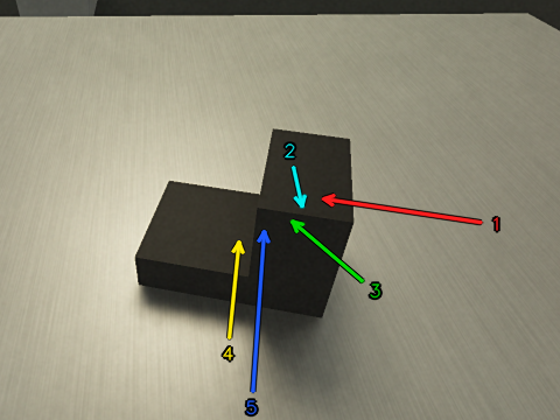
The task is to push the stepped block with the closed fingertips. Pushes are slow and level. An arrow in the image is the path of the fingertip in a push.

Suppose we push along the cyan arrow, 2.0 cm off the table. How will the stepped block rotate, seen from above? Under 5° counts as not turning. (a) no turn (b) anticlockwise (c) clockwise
c
